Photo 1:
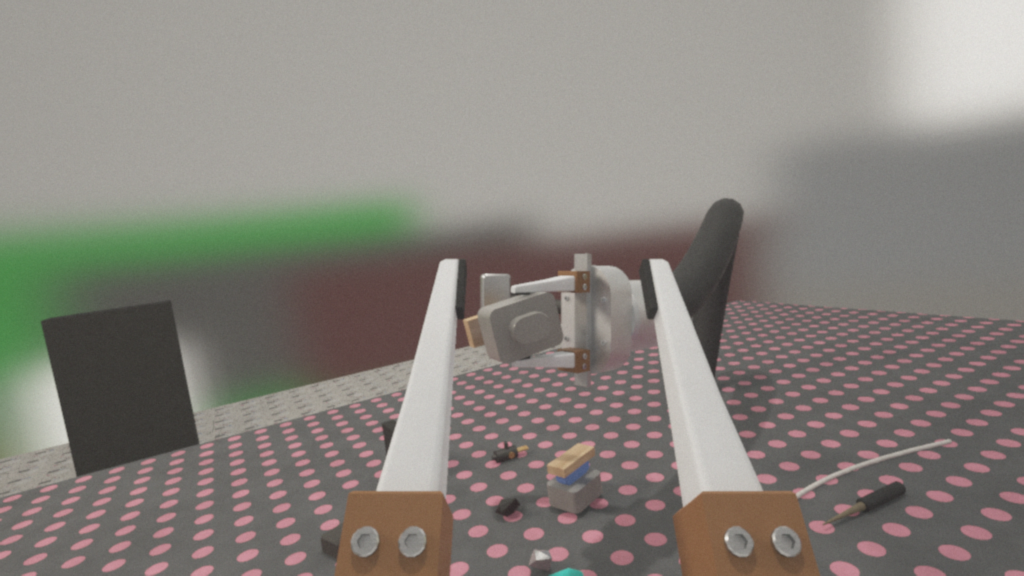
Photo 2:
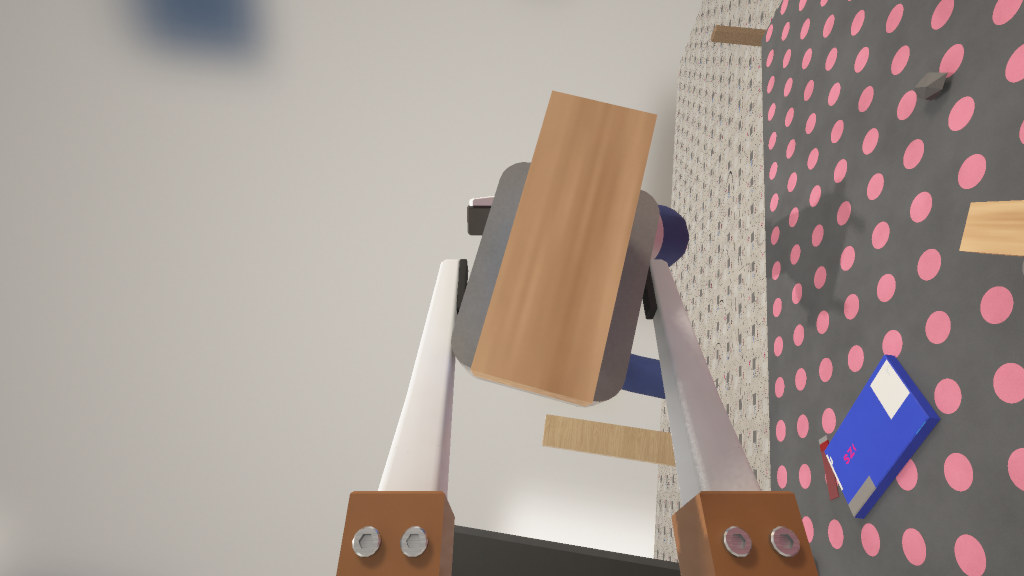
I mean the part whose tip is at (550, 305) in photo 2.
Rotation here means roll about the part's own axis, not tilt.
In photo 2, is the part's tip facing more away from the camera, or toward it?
away
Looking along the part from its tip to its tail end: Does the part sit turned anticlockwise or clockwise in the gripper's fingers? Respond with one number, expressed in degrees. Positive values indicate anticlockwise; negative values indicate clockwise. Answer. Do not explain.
15
